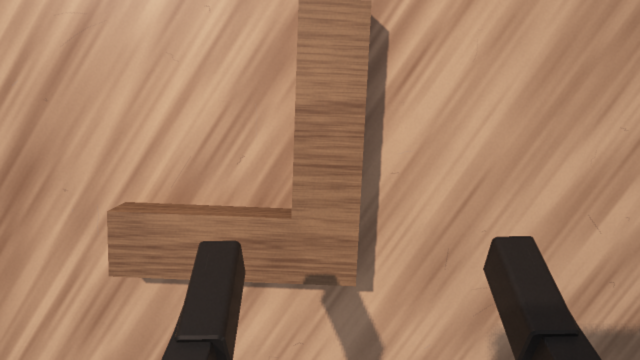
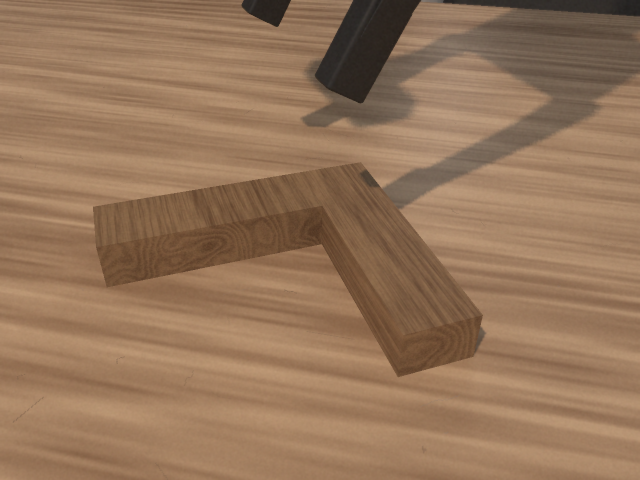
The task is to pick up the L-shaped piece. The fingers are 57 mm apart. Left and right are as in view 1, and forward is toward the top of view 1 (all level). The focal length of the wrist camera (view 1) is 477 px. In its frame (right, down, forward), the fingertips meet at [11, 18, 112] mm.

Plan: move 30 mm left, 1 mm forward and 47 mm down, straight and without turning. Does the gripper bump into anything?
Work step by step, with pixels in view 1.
Path of the gripper's tip: [365, 255] to [260, 209]
Height above the table: 60 mm to 13 mm
After 50 mm, a finger hits the L-shaped piece at [158, 227].
Answer: Yes.
